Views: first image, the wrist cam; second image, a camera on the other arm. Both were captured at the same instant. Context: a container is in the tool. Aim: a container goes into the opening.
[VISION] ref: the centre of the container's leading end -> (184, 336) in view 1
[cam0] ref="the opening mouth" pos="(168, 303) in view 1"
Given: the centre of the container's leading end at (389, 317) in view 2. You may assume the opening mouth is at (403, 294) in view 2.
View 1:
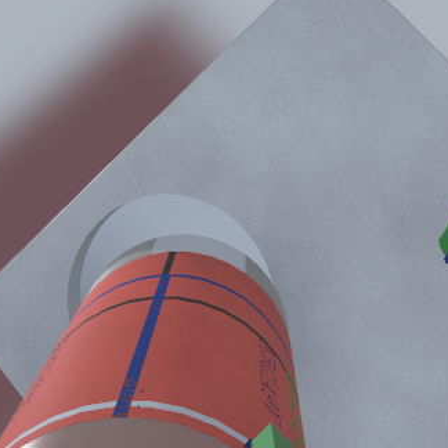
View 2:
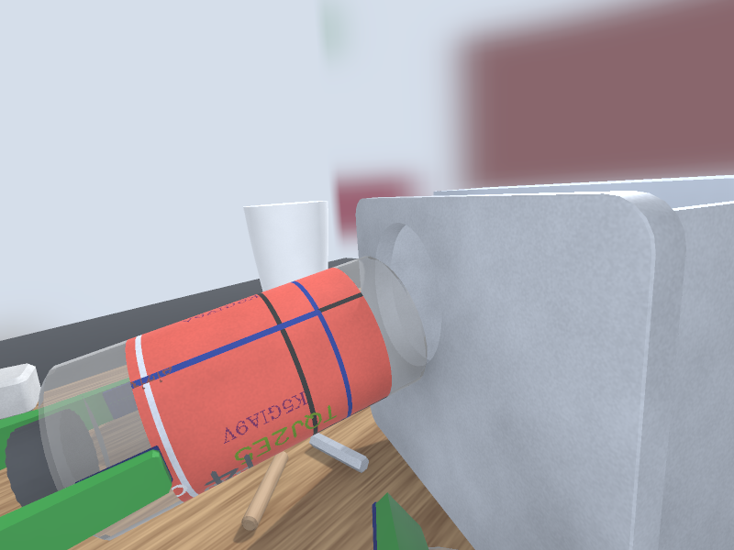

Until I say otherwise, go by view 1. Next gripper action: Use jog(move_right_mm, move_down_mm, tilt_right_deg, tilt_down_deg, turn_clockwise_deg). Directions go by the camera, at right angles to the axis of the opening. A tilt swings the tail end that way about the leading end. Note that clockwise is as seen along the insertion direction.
jog(-5.9, -5.6, -11, -4, 0)
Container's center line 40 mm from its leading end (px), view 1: (165, 426)
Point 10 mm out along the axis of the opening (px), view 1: (156, 316)
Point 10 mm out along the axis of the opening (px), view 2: (379, 298)
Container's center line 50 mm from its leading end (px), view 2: (265, 371)
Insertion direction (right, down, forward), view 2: [0.93, -0.14, 0.35]
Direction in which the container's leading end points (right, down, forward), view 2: [0.87, -0.33, 0.38]
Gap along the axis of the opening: 6.4 mm
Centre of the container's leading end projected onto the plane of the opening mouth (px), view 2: (404, 314)
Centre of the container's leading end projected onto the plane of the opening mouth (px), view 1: (190, 327)

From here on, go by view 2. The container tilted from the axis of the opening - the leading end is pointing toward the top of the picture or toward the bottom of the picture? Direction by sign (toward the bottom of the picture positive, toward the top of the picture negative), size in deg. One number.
-11

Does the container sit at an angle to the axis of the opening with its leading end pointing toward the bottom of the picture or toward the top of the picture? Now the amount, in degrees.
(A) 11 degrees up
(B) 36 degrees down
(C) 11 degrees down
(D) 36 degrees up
A
